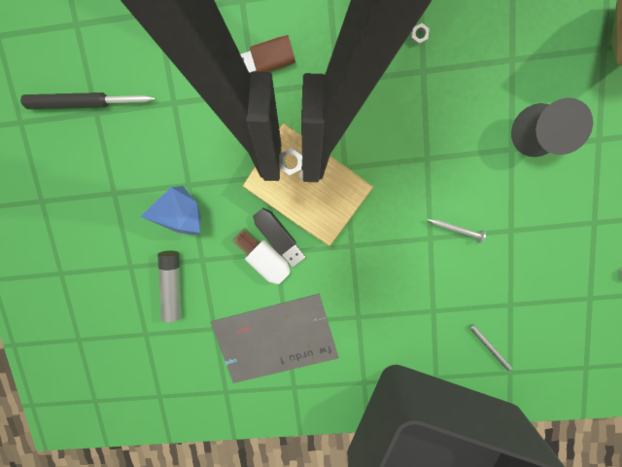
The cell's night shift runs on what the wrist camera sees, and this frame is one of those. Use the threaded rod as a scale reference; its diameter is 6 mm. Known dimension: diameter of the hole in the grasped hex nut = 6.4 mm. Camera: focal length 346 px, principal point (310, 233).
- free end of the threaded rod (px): (304, 175)
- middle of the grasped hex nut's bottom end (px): (292, 161)
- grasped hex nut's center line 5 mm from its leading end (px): (290, 161)
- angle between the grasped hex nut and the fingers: 28°
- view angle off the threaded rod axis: 4°
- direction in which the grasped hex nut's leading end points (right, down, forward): [0.12, -0.19, 0.97]

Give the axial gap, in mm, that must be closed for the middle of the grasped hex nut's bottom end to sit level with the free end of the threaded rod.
Hard to tell from nearly end-on: probably 36 to 57 mm. A look from the side would settle it.
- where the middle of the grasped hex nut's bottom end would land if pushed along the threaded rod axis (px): (300, 161)

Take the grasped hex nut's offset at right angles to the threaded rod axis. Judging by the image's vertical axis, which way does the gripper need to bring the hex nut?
Down

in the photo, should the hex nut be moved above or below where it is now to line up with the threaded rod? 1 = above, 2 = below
2

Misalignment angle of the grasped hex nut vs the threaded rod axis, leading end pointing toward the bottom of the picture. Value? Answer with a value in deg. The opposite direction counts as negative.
+1
